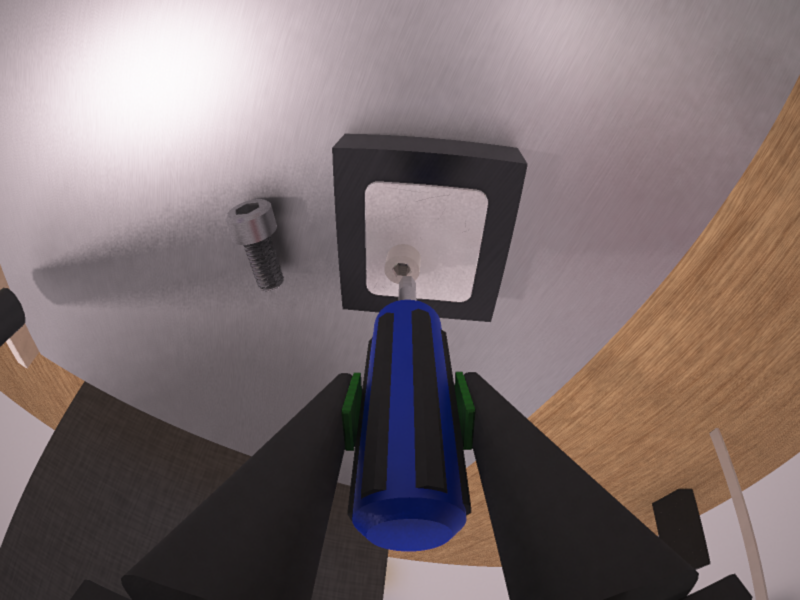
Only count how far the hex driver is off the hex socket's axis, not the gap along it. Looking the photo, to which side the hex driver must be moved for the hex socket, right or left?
Left
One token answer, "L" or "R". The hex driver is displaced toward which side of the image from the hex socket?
R
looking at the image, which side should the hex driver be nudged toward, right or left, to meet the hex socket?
left
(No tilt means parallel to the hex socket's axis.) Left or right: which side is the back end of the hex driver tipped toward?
Right
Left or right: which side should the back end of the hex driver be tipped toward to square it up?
Left
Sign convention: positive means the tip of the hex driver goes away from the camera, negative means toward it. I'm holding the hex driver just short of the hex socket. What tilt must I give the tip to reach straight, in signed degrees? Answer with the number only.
-11
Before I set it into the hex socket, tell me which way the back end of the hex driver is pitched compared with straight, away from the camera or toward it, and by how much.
Toward the camera by 11°
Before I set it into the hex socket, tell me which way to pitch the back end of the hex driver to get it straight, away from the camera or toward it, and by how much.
Away from the camera by 11°
